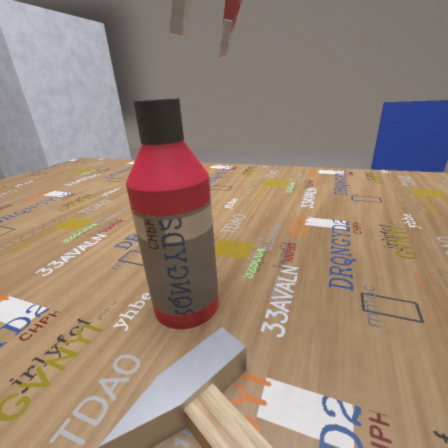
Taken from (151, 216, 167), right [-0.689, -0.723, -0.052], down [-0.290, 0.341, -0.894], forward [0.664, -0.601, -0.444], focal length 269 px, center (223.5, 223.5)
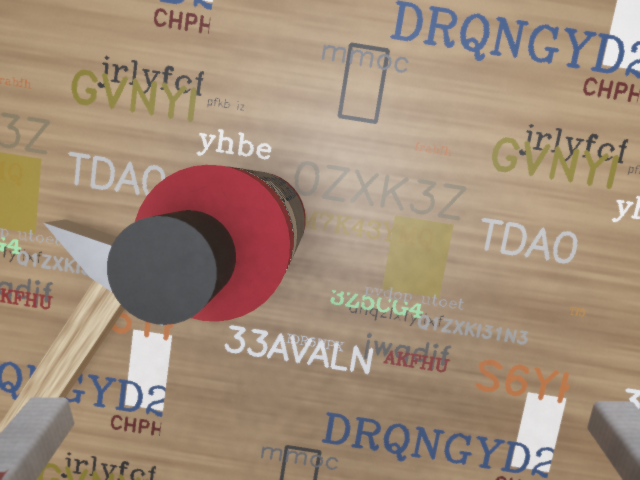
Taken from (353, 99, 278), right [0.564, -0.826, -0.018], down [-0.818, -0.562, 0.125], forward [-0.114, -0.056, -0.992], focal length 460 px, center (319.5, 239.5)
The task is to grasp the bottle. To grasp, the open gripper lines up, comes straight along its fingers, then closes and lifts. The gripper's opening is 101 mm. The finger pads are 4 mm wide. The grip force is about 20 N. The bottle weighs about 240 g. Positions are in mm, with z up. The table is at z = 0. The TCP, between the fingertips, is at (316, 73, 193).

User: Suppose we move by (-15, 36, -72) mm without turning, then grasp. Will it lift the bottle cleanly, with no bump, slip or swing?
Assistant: No
